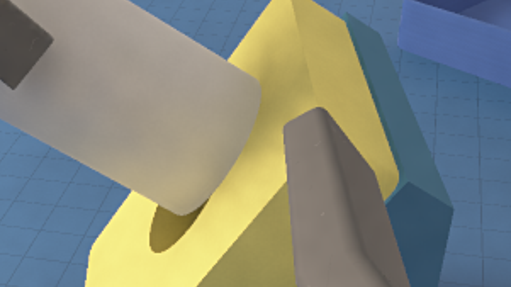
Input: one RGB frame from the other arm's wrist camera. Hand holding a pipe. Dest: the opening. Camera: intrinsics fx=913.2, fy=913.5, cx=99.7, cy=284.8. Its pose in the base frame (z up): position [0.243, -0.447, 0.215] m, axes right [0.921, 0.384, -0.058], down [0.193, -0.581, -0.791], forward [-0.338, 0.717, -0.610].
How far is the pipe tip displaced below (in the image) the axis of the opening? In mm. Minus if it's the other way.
-10.9

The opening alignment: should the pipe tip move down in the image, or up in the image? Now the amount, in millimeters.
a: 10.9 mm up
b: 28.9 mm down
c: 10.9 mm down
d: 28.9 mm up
c

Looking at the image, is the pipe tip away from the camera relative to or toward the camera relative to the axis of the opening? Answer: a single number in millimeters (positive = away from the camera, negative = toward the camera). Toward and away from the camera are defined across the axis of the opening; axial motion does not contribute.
-3.4

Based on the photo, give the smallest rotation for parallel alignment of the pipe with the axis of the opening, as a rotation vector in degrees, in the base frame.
[0, -1, -1]

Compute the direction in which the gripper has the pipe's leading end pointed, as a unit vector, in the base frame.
[0.78, 0.28, -0.56]

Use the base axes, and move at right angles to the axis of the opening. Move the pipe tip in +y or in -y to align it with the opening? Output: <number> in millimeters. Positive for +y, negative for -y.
-3.5

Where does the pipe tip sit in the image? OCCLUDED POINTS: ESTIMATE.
(214, 146)

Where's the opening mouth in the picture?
(189, 185)

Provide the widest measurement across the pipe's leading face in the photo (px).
157 px

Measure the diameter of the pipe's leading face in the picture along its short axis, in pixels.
49 px

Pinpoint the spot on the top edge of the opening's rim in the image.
(227, 118)

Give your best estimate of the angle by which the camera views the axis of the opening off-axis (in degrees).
73 deg

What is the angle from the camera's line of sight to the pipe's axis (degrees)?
72 deg

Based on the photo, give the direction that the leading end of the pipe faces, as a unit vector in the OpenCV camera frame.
[0.86, 0.43, 0.28]

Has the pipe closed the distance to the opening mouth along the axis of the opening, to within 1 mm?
Yes

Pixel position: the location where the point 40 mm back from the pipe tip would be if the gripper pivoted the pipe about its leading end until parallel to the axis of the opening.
(67, 62)

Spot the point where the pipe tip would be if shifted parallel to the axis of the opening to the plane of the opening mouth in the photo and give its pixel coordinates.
(215, 147)

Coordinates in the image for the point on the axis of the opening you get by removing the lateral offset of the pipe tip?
(187, 184)
